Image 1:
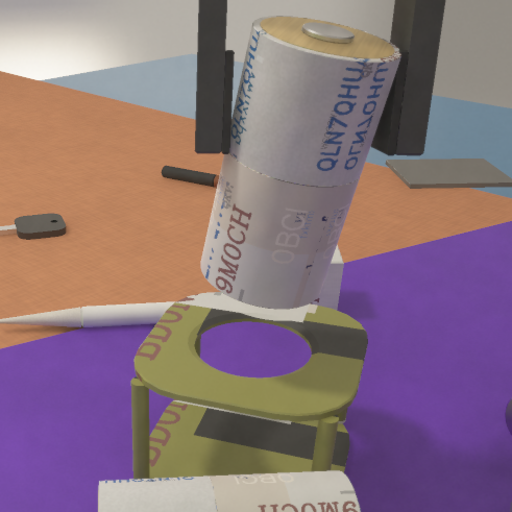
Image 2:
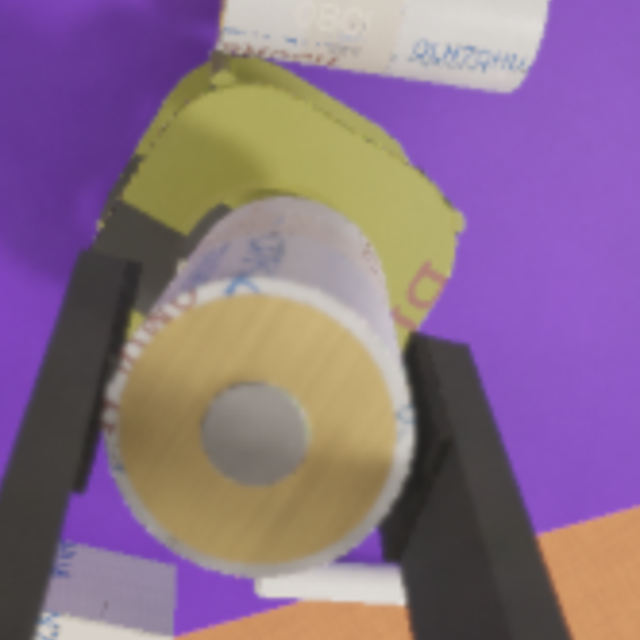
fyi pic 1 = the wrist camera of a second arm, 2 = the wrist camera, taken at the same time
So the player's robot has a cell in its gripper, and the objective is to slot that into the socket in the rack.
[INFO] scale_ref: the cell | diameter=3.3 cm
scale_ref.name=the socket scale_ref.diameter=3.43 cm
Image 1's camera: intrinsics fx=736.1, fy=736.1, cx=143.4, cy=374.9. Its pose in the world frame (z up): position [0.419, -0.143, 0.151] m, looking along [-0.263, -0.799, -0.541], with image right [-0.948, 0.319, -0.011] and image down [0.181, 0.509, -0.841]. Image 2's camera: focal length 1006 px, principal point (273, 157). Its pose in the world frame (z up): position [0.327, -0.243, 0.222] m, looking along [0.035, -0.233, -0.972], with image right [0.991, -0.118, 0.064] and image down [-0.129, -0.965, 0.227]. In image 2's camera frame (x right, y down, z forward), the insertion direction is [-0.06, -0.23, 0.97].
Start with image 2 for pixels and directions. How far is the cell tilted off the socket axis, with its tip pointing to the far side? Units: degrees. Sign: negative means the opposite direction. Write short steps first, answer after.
Tip at (285, 295)
50 mm back along its center line: (263, 396)
If it were straight, that would be at (318, 448)
The difference has a component of 58.2 px to the near side
At about 7.78 px/mm, that's 58.2 / 7.78 = 7.5 mm
Its back end leans asin(7.5 / 50) = 9° that way, so its tip points to the far side
=> 9
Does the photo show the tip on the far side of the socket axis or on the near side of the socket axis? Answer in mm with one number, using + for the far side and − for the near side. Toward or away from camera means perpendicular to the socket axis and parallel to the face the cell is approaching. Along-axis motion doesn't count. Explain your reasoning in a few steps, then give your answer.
Image 2: tip at (285, 295), socket at (267, 277)
Image 1: tip at (260, 275), socket at (252, 343)
Let g be the gap along the axis, d the offset away from image 2's camera, and s the offset to the right in image 2
s ≈ 2.6 mm
In image 2 it looks 3.4 mm out along the axis: 0.35 g + 0.94 d - 0.02 s = 3.4
In image 1 it looks 18.2 mm out along the axis: 0.87 g + 0.43 d - 0.26 s = 18.2
Solving: g = 24.4 mm, d = -5.4 mm
=> -5.4
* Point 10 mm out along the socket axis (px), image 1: (255, 312)
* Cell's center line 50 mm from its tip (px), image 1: (312, 87)
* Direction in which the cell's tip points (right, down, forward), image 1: [-0.14, 0.77, 0.62]
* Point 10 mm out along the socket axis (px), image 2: (270, 296)
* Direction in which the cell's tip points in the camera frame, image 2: [0.06, -0.10, 0.99]
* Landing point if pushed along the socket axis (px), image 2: (275, 248)
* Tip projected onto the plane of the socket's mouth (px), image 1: (254, 353)
